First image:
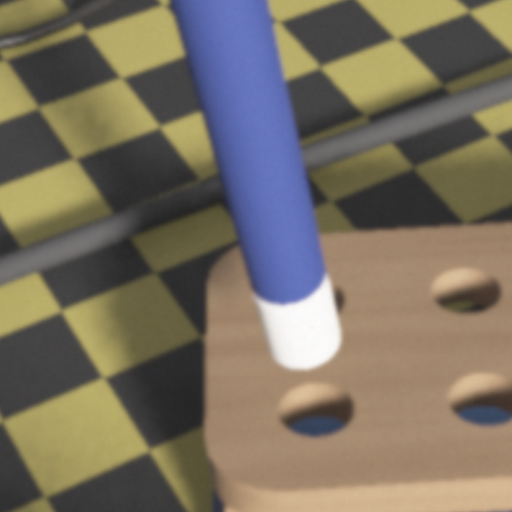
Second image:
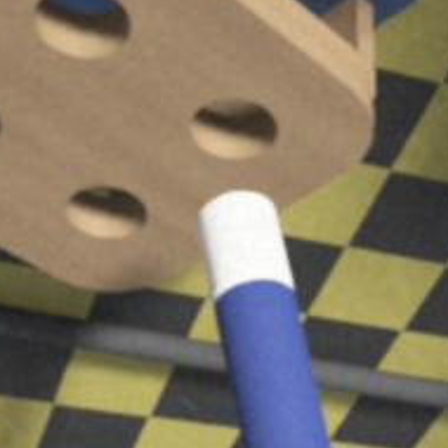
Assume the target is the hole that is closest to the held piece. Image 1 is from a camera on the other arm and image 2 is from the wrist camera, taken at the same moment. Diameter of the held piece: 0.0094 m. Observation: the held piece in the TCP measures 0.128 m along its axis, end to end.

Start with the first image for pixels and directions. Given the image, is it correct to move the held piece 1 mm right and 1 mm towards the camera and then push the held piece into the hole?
Not yet. Swing the held piece's rear end 6° right and 9° away from the camera, pivoting on its leading end. Then make that move, and push it straight in.
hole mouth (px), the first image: (316, 409)
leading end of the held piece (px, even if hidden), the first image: (304, 343)
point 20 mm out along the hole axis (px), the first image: (308, 294)
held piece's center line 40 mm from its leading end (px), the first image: (244, 102)
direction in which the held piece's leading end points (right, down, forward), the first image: [0.12, 0.54, 0.83]
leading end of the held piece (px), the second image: (233, 213)
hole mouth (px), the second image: (234, 129)
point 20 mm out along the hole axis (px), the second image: (232, 270)
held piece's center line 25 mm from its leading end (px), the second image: (274, 393)
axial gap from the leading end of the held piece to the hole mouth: 11 mm
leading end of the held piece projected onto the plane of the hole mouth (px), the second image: (234, 136)
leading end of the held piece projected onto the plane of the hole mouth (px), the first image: (309, 405)
